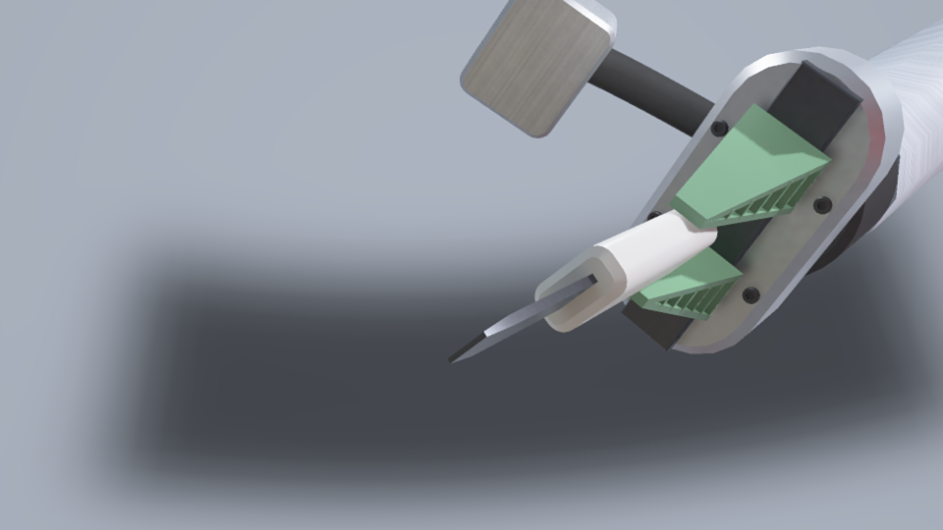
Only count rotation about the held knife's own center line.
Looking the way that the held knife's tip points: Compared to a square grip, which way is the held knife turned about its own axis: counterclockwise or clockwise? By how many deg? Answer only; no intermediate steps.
Counterclockwise, 18°
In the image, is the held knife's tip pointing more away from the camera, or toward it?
Toward
